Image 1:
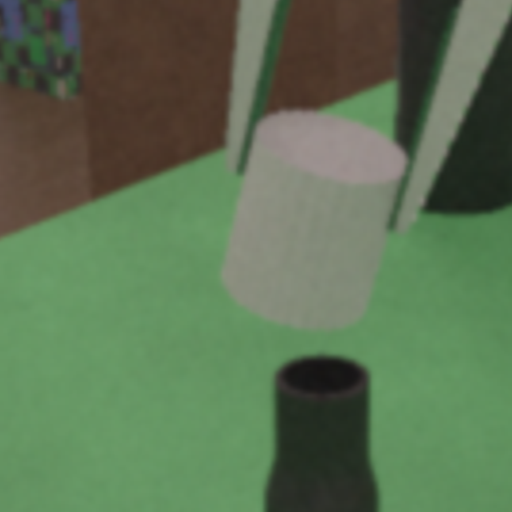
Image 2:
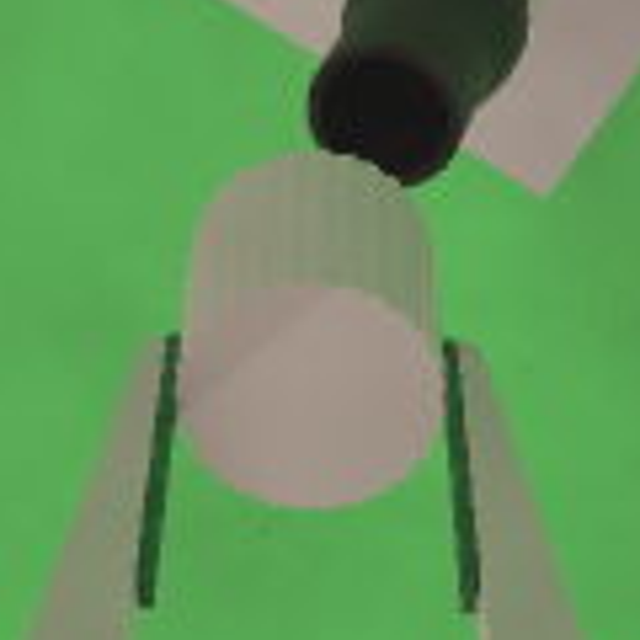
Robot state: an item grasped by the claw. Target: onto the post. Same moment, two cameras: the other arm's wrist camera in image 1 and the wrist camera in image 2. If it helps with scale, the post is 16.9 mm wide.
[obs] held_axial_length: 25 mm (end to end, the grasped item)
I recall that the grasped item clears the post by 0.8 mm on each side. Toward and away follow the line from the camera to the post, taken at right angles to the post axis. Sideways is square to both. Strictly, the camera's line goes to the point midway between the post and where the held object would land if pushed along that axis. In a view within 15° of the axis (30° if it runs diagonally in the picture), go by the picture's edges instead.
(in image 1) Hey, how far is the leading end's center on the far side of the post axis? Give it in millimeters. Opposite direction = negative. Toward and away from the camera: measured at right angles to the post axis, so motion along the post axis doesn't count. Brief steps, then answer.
Image 1: leading end at (293, 290), post at (322, 375)
Image 2: leading end at (312, 259), post at (383, 118)
Let g be the gap along the axis, d the offset away from image 1's camera, and s the offset to the right in image 1
s ≈ -4.7 mm
In image 1 it looks 13.8 mm out along the axis: 0.89 g + 0.46 d = 13.8
In image 2 it looks 15.5 mm out along the axis: 0.47 g - 0.66 d - 0.59 s = 15.5
Solving: g = 18.6 mm, d = -6.0 mm
Answer: -6.0

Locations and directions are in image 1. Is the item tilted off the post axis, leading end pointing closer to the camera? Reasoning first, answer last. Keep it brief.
If it were straight, the item would be seen about 66° from end-on
It's seen about 62° from end-on
Its back end leans 66 - 62 = 4° closer to the camera, so its leading end points farther from the camera
Answer: no

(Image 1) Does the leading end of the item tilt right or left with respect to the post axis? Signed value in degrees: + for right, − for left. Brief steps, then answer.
Leading end at (293, 290)
20 mm back along its center line: (323, 178)
If it were straight, that would be at (293, 171)
The difference has a component of 30.7 px right
At about 6.44 px/mm, that's 30.7 / 6.44 = 4.8 mm
Its back end leans asin(4.8 / 20) = 14° that way, so its leading end points left
Answer: -14
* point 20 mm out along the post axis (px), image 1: (322, 267)
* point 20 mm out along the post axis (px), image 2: (336, 205)
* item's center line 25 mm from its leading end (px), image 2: (310, 397)
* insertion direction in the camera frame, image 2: [0.25, -0.52, 0.81]
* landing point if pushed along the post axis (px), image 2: (357, 176)
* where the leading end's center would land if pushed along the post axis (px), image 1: (294, 392)
